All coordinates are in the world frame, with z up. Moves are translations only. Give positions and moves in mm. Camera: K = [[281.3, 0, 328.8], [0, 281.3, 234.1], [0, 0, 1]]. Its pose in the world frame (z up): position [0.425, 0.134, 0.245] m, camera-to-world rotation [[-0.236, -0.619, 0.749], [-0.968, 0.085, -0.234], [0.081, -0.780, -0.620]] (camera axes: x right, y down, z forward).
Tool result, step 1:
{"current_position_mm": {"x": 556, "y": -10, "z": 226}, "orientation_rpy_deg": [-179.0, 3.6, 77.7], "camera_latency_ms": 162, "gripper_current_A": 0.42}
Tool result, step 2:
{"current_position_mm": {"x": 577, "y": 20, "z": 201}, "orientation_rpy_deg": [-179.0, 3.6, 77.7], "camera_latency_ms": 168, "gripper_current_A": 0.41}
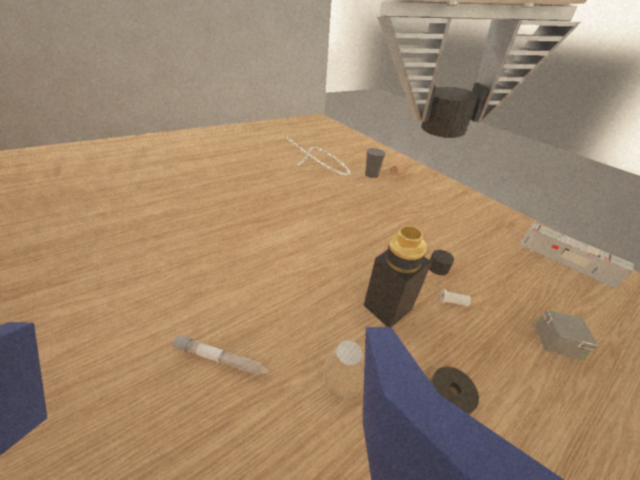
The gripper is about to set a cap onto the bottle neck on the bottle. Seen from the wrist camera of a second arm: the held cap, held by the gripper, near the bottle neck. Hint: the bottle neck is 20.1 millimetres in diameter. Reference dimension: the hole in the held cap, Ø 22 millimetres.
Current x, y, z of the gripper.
{"x": 577, "y": 20, "z": 201}
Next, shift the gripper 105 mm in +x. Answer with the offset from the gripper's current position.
{"x": 105, "y": 0, "z": 0}
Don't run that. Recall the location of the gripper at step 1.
{"x": 556, "y": -10, "z": 226}
